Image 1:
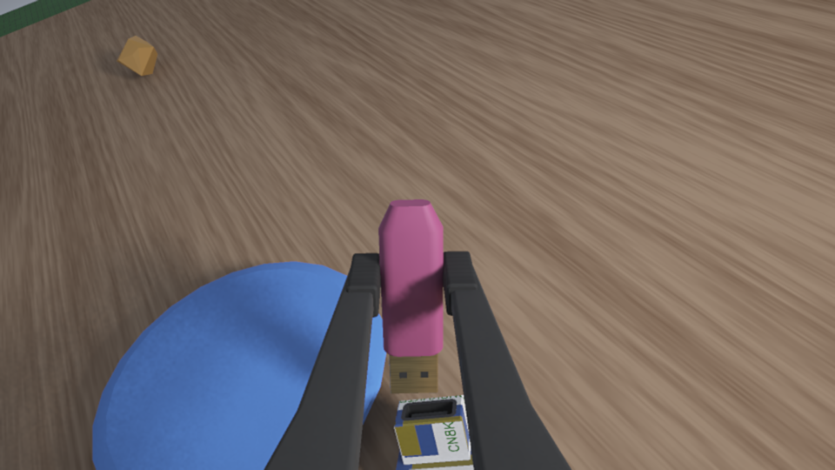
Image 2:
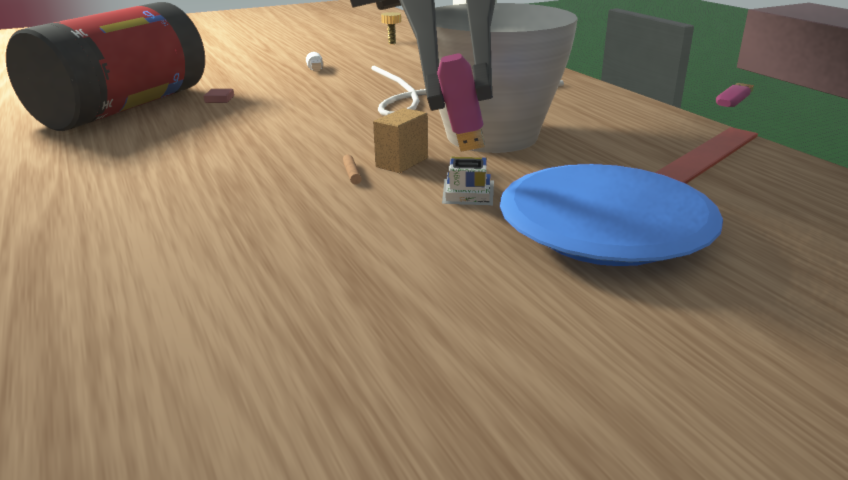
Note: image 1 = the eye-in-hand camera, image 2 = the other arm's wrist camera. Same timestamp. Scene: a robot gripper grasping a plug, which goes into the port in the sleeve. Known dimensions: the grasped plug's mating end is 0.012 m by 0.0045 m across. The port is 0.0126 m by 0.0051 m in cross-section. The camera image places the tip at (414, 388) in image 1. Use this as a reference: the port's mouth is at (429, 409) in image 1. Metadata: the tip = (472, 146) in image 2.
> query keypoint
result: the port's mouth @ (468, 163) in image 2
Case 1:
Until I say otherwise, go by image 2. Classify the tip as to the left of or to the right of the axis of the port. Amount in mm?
2 mm right
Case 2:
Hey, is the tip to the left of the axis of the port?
no
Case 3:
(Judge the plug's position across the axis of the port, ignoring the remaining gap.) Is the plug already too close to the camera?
No
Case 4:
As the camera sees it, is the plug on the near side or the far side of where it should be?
the far side
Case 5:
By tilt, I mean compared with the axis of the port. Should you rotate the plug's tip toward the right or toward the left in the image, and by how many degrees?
Toward the left, 10°
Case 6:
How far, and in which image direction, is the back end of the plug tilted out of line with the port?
10° to the left
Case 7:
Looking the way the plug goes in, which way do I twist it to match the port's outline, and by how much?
Clockwise, 7°
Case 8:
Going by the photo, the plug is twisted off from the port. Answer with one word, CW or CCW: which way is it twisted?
CCW
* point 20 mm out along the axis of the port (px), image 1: (414, 346)
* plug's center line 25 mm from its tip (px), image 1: (412, 302)
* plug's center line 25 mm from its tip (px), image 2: (462, 105)
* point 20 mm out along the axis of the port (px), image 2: (468, 131)
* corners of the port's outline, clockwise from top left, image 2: (455, 159), (481, 160), (480, 167), (454, 166)
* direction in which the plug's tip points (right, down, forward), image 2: [0.22, 0.66, 0.72]
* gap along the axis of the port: 9 mm
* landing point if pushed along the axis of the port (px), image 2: (472, 160)
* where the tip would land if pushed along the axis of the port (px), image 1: (420, 416)
